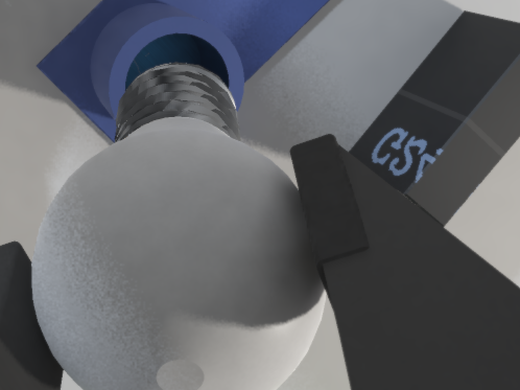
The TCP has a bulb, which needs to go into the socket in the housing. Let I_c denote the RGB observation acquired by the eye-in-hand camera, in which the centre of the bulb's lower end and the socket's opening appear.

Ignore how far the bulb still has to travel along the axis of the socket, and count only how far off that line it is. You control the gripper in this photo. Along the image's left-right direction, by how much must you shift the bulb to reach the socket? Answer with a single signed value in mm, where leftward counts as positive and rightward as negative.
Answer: -9 mm
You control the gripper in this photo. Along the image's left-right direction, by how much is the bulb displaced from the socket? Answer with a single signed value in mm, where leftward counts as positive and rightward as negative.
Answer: +9 mm
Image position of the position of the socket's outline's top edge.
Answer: (177, 33)
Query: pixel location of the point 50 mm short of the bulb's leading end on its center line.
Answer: (178, 256)
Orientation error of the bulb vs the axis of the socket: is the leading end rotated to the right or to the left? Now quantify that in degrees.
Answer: Right, 14°
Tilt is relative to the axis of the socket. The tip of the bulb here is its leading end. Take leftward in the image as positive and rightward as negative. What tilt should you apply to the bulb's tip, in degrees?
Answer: 14°
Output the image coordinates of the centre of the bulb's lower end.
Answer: (177, 116)
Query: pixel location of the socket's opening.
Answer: (177, 87)
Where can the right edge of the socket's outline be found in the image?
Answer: (229, 84)
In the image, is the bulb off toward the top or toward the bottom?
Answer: Top
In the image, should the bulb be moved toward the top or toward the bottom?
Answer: Bottom
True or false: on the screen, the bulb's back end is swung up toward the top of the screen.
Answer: False
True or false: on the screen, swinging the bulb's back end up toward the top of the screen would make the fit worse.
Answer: False
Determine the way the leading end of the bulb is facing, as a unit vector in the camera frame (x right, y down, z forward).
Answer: [0.00, -0.53, 0.85]
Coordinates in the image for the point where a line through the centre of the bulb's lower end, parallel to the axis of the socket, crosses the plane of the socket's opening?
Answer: (142, 83)
